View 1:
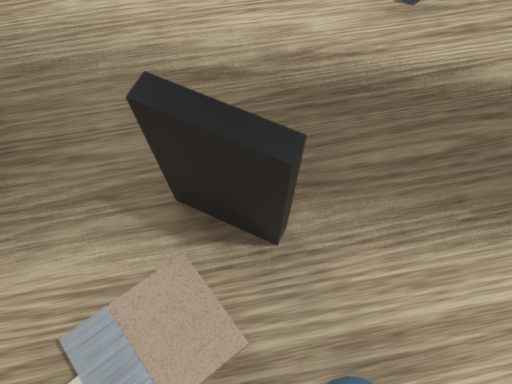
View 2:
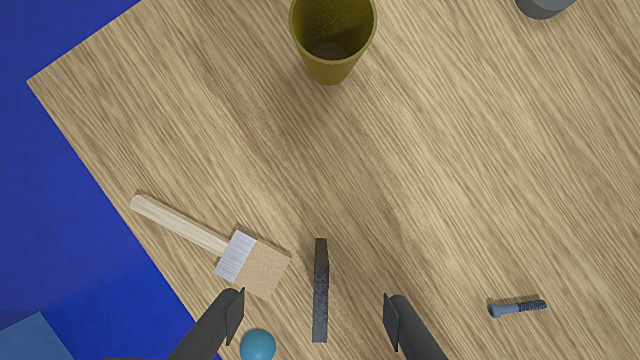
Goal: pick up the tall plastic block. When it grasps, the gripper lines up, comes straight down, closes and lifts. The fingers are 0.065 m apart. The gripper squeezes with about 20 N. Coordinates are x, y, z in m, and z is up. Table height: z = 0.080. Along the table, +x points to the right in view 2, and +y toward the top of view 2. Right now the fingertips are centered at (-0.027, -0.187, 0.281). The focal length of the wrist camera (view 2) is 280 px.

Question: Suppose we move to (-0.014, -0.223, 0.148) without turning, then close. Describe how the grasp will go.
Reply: It's held firmly, and lifts cleanly.
